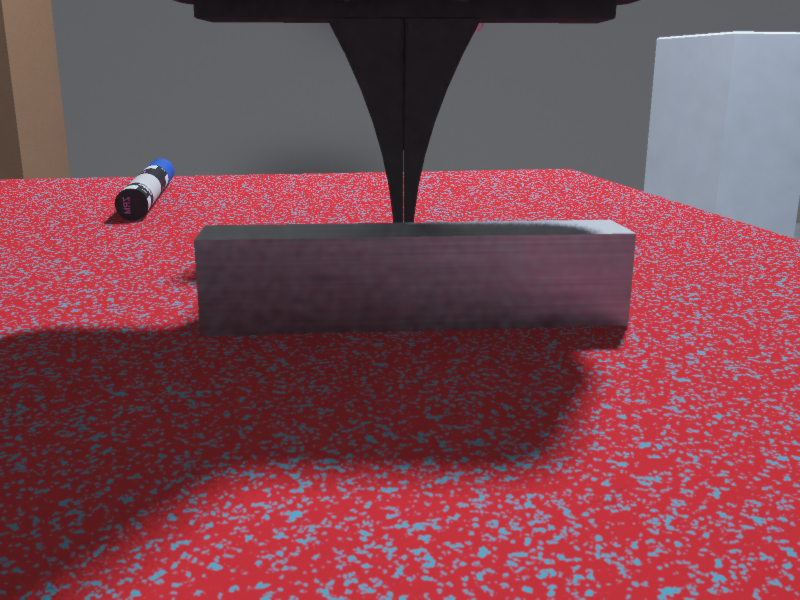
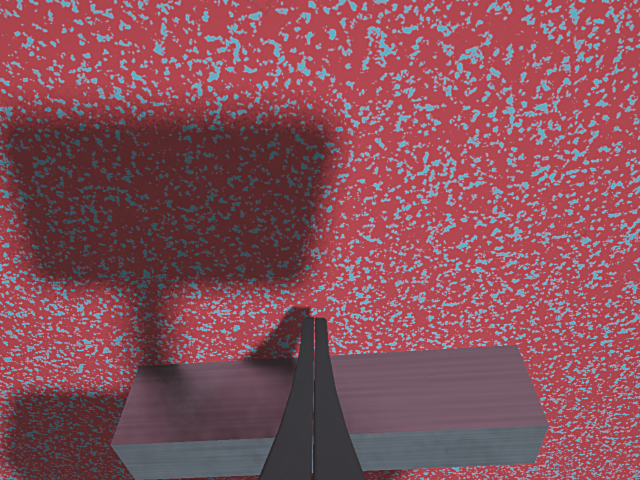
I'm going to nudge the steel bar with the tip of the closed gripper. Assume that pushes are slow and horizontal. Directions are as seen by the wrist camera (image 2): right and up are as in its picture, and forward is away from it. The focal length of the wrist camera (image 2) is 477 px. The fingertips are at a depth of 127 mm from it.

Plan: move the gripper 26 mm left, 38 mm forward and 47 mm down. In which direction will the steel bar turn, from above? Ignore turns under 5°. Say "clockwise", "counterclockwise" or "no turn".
counterclockwise
